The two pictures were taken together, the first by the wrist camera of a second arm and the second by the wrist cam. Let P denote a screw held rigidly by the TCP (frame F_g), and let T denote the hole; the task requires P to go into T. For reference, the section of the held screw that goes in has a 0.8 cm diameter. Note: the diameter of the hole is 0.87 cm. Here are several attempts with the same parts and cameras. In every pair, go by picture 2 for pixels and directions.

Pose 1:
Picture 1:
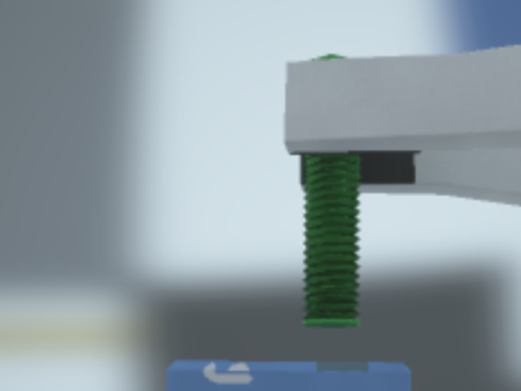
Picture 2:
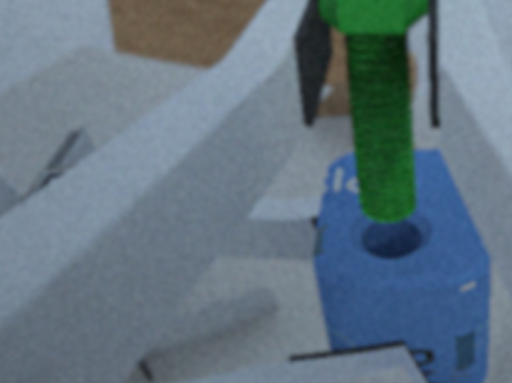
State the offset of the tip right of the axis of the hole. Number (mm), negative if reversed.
0.0
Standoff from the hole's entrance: 5.1 mm

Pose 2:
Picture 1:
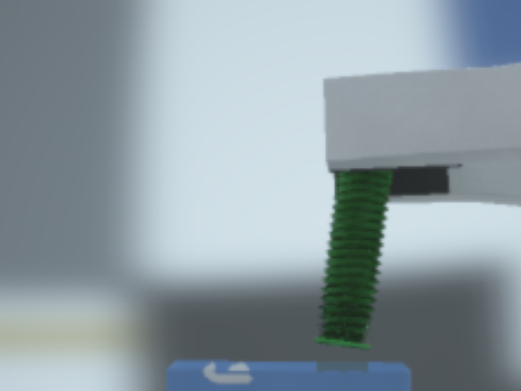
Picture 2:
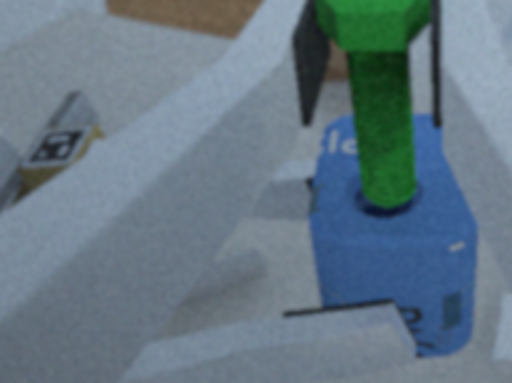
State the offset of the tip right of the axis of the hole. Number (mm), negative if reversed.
+0.9
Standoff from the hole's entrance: 2.4 mm

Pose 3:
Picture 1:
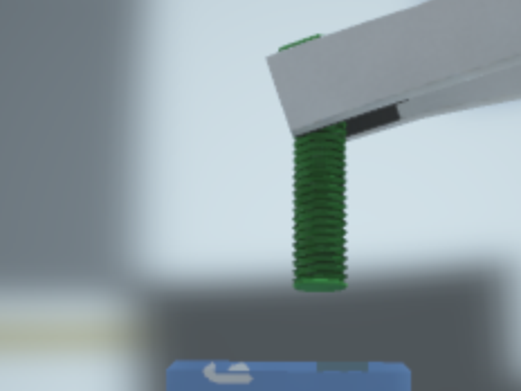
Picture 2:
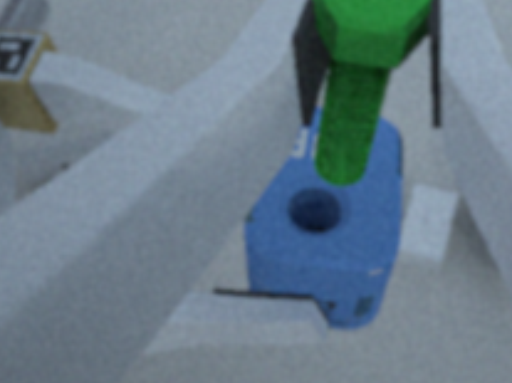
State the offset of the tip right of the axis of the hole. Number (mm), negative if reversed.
+2.9
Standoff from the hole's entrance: 10.6 mm
